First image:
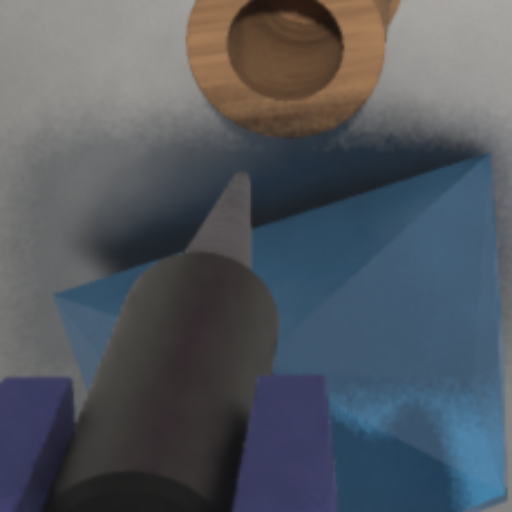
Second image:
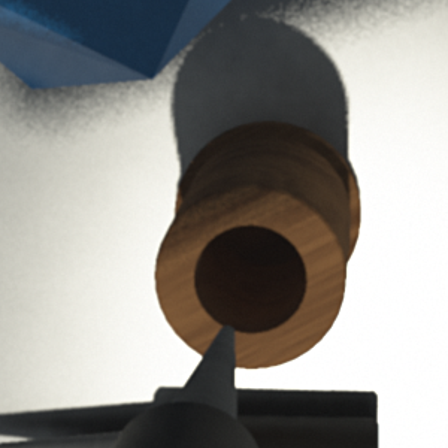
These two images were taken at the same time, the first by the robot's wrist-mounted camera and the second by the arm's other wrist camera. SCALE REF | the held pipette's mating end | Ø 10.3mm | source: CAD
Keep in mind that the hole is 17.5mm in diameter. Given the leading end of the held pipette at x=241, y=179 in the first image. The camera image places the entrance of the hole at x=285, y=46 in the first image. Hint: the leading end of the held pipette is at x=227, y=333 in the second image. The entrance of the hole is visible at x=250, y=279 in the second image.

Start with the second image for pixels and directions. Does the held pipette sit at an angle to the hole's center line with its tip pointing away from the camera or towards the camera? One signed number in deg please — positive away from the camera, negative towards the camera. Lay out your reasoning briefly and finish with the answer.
If it were straight, the held pipette would be seen about 19° from end-on
It's seen about 22° from end-on
Its back end leans 22 - 19 = 3° away from the camera, so its tip points towards the camera
Answer: -3

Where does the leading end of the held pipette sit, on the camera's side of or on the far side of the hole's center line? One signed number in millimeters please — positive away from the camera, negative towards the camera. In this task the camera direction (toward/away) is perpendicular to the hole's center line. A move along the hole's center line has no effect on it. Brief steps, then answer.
The second image: tip at x=227, y=333, hole at x=250, y=279
The first image: tip at x=241, y=179, hole at x=285, y=46
Let g be the gap along the axis, d the offset away from the second image's camera, and s the offset to the right in the second image
s ≈ -1.1 mm
In the second image it looks 7.4 mm out along the axis: 0.29 g + 0.96 d + 0.01 s = 7.4
In the first image it looks 17.5 mm out along the axis: 0.33 g - 0.9 d - 0.29 s = 17.5
Solving: g = 40.1 mm, d = -4.4 mm
Answer: -4.4
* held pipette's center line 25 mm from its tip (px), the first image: x=218, y=261
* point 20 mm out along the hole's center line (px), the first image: x=271, y=92
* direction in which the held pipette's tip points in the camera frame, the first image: [-0.02, -0.27, 0.96]
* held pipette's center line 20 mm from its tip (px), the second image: x=209, y=395
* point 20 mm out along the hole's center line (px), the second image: x=239, y=319
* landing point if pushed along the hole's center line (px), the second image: x=251, y=251
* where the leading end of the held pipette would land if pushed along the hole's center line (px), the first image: x=274, y=73
